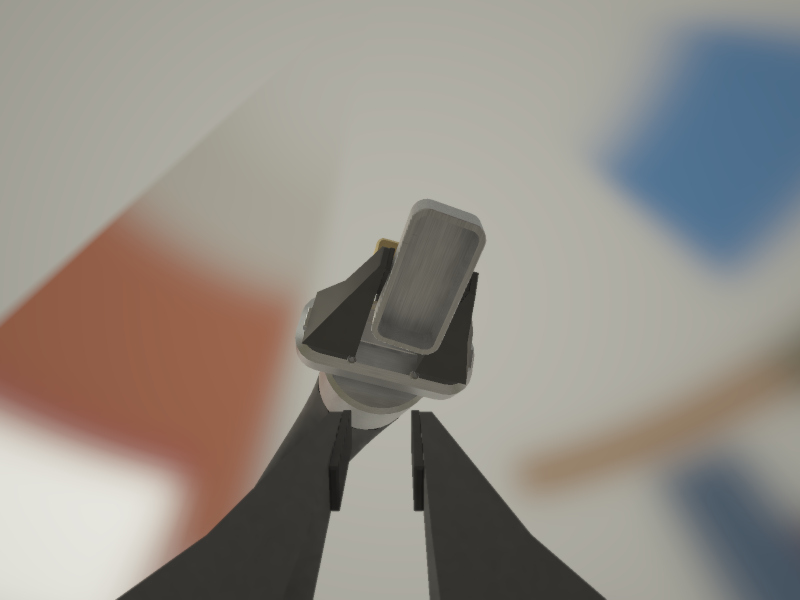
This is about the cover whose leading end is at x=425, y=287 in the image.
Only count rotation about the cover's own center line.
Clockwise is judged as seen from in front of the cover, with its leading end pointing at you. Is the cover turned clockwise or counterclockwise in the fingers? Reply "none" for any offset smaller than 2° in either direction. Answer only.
clockwise
